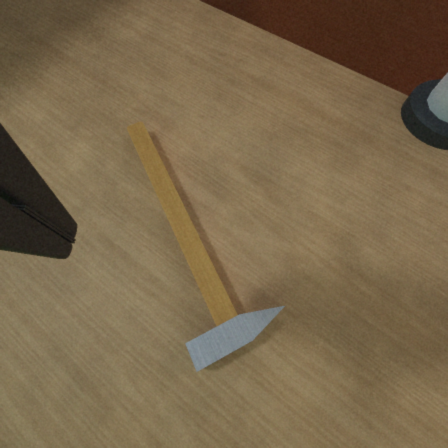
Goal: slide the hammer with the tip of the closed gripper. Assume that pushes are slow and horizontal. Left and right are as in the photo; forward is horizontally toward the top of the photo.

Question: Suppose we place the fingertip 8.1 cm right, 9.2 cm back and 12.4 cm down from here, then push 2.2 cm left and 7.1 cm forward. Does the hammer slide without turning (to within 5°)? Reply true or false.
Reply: true
